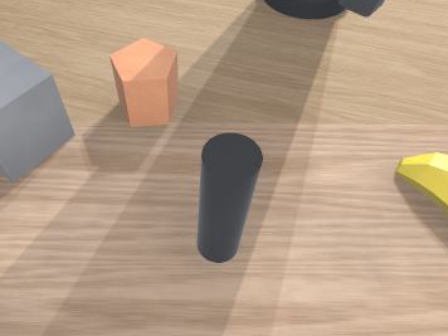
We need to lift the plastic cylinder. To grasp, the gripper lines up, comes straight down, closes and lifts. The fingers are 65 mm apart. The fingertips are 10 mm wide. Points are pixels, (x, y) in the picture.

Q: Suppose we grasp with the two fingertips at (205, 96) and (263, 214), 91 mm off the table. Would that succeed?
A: No.
